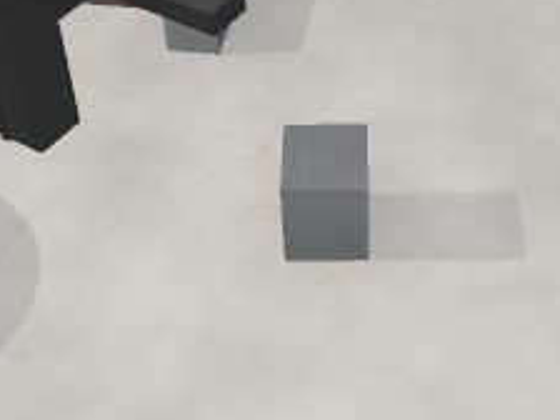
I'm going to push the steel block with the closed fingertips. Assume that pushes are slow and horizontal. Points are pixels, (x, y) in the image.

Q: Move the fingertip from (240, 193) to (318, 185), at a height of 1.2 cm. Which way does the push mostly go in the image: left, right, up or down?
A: right

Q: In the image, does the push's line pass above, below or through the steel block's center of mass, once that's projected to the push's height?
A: Above it

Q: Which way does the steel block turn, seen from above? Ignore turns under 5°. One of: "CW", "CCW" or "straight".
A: CW
